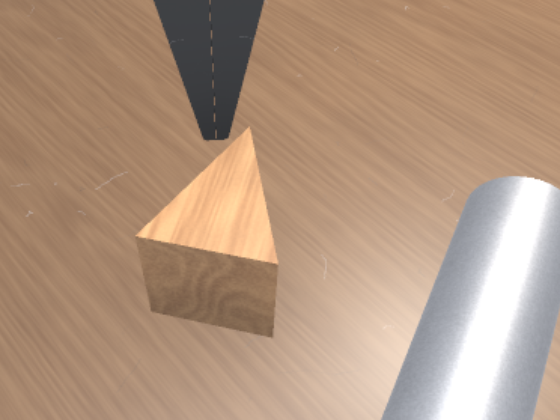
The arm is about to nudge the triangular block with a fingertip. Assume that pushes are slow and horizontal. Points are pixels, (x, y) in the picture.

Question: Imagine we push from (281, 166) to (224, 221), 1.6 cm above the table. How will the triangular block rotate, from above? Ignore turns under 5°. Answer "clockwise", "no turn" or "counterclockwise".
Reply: counterclockwise
